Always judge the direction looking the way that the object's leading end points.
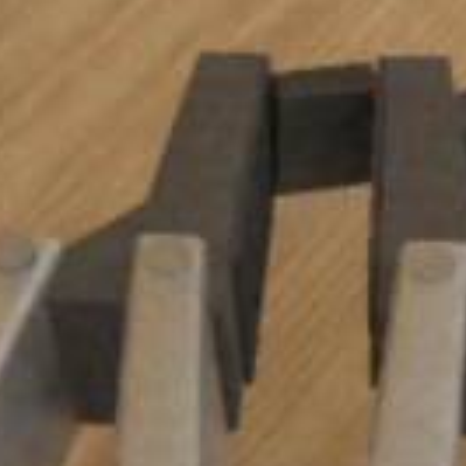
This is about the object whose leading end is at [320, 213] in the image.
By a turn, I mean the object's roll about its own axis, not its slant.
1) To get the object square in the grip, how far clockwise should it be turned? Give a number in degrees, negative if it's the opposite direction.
16
